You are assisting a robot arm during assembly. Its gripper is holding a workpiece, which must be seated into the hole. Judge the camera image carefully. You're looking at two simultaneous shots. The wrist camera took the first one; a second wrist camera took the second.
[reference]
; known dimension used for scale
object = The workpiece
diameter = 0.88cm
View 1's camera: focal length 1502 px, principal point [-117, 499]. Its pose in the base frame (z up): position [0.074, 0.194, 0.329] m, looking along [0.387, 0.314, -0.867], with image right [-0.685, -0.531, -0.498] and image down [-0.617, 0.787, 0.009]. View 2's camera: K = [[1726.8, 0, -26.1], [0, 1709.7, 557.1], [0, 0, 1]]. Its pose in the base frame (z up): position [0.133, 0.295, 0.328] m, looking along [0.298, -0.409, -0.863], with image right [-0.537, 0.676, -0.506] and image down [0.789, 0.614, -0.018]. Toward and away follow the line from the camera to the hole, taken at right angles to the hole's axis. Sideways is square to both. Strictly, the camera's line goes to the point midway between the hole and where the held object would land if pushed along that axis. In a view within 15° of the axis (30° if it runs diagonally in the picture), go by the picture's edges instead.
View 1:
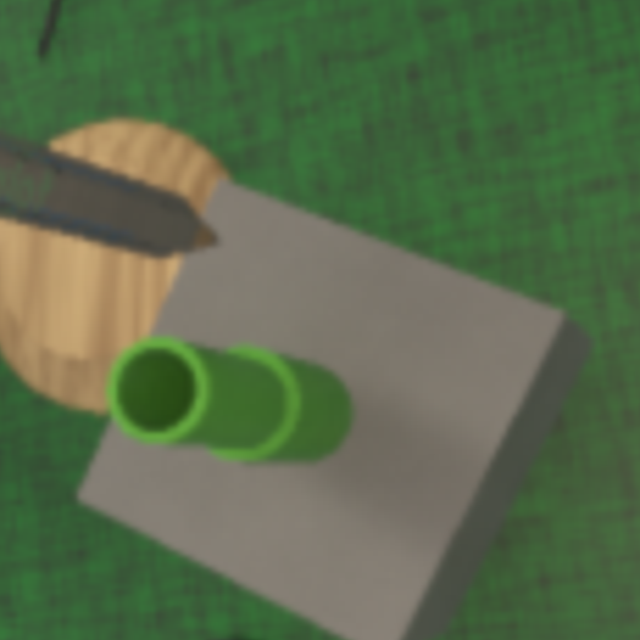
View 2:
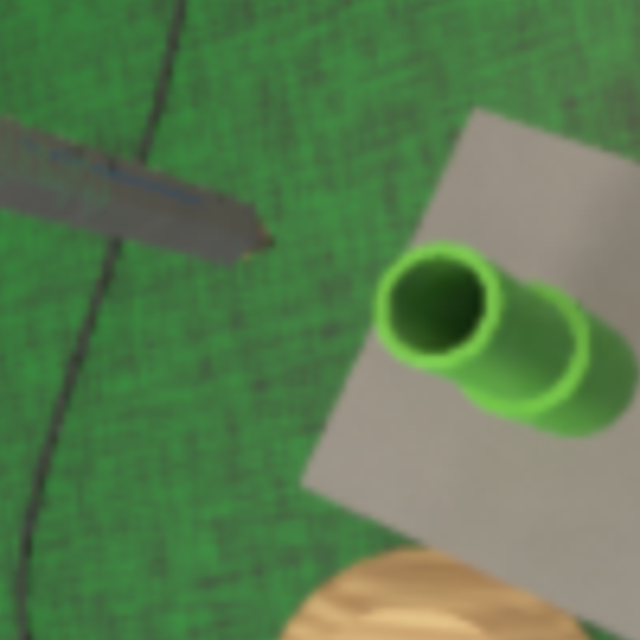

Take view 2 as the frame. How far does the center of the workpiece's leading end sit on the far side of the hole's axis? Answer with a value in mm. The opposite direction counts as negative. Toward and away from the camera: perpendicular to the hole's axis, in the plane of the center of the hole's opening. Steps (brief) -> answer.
View 2: leading end at [272, 243], hole at [435, 305]
View 1: leading end at [217, 241], hole at [156, 390]
Let g be the gap along the axis, d the offset away from view 2's camera, and s the offset downward in view 2
s ≈ 2.2 mm
In view 2 it looks 21.5 mm out along the axis: 0.31 g + 0.95 d - 0.02 s = 21.5
In view 1 it looks -4.9 mm out along the axis: 0.34 g - 0.32 d + 0.89 s = -4.9
Solving: g = 0.9 mm, d = 22.4 mm
Final answer: 22.4
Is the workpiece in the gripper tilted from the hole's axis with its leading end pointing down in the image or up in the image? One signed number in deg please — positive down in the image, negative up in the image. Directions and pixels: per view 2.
-3
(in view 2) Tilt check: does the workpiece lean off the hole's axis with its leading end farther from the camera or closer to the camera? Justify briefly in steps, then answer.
Leading end at [272, 243]
50 mm back along its center line: [104, 193]
If it were straight, that would be at [96, 156]
The difference has a component of 22.7 px closer to the camera
At about 8.6 px/mm, that's 22.7 / 8.6 = 2.6 mm
Its rear end leans asin(2.6 / 50) = 3° that way, so its leading end points farther from the camera
Final answer: farther
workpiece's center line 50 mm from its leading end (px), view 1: [51, 191]
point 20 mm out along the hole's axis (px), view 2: [385, 279]
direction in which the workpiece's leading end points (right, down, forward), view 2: [0.49, -0.06, 0.87]
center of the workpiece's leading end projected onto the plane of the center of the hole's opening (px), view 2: [275, 244]
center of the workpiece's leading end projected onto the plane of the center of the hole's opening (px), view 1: [219, 242]
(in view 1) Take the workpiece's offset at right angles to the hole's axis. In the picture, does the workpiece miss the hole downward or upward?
It misses upward in the picture.
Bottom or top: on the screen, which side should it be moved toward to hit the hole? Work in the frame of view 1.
bottom
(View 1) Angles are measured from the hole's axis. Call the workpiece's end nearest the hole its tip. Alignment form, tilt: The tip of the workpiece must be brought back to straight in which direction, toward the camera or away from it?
The tip must be brought back 4° away from the camera.
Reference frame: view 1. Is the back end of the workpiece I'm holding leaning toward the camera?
No.
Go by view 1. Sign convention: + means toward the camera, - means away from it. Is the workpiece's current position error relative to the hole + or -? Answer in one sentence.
The error is +.
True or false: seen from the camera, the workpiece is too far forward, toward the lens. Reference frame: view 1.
True
